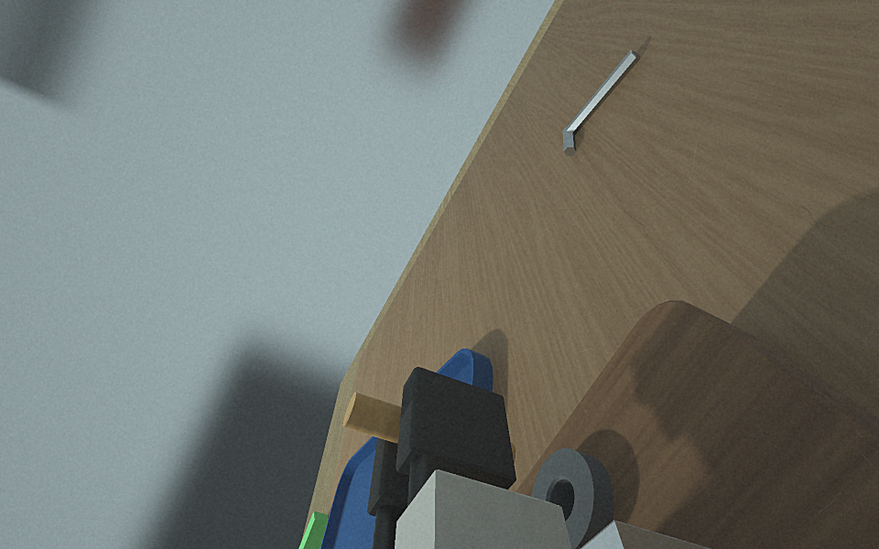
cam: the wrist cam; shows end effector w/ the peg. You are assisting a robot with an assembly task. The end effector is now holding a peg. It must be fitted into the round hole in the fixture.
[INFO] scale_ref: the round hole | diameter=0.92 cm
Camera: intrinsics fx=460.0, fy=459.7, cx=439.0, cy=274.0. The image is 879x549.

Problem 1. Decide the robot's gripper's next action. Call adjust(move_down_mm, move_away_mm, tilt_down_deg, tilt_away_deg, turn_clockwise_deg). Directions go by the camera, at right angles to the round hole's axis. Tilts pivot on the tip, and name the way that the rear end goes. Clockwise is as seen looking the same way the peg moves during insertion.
adjust(4.8, -4.4, -2, -2, 0)
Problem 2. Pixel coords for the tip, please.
(507, 458)
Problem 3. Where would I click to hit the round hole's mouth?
(559, 499)
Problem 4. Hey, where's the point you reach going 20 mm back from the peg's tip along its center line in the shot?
(429, 434)
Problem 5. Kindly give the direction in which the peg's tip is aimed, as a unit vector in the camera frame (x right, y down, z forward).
[0.91, 0.36, 0.22]
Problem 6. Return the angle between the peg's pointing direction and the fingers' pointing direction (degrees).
90
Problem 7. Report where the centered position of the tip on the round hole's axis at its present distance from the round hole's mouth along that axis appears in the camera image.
(511, 483)
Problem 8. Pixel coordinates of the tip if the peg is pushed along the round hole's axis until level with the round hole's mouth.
(553, 474)
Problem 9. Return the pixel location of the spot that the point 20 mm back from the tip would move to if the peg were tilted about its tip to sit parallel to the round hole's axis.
(430, 432)
